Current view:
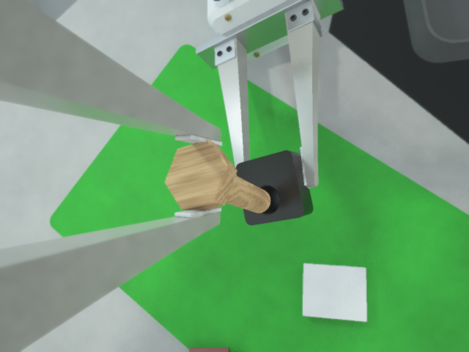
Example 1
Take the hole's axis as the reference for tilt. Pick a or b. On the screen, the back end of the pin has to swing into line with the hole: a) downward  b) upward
a
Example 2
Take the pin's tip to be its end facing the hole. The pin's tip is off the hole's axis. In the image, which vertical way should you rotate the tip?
Up
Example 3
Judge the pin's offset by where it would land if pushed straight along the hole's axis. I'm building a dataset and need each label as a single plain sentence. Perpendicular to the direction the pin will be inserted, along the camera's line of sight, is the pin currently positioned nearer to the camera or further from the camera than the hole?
It is positioned nearer to the camera.
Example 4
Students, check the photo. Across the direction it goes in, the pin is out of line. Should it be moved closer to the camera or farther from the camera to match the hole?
Farther
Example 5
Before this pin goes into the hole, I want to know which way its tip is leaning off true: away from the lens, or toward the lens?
Away from the lens
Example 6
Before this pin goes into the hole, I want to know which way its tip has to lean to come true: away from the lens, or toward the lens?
Toward the lens
